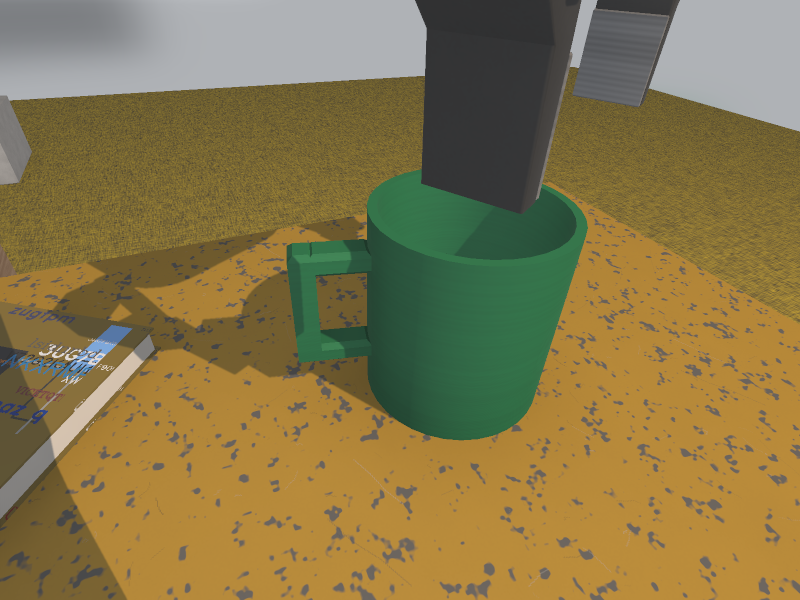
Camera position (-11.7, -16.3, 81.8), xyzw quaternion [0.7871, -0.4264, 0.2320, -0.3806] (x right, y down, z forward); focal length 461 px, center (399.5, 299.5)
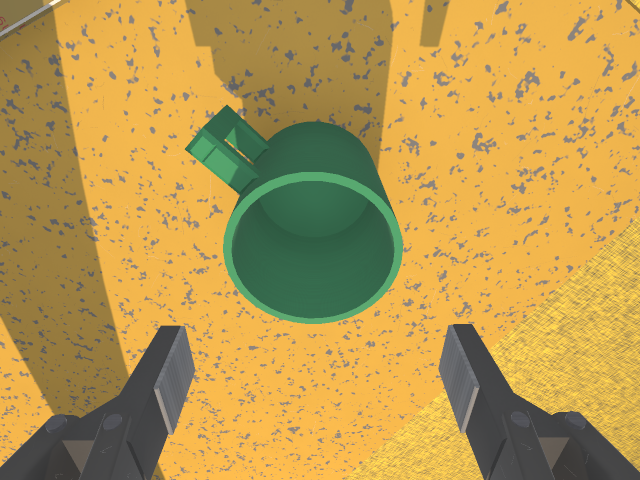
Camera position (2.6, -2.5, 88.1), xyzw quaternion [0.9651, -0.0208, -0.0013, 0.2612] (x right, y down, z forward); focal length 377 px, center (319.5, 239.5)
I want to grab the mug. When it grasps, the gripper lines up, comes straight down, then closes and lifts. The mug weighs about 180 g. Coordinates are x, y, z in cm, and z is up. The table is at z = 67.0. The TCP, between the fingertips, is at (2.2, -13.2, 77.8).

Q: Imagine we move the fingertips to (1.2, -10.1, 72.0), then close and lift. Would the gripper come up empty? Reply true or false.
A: false

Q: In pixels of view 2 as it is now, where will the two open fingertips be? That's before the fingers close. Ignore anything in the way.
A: (191, 208) and (394, 207)

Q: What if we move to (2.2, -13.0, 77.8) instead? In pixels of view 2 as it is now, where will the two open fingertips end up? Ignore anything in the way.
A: (189, 344) and (443, 343)

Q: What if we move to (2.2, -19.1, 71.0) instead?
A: (243, 333) and (398, 332)

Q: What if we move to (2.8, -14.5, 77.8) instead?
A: (213, 371) and (454, 370)

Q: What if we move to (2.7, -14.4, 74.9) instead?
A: (227, 319) and (433, 318)

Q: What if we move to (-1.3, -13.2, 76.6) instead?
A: (114, 328) and (348, 327)

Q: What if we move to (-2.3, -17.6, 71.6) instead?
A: (161, 325) and (325, 324)

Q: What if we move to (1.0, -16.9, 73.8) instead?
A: (206, 342) and (389, 341)

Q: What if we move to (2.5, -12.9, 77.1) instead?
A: (203, 328) and (447, 327)
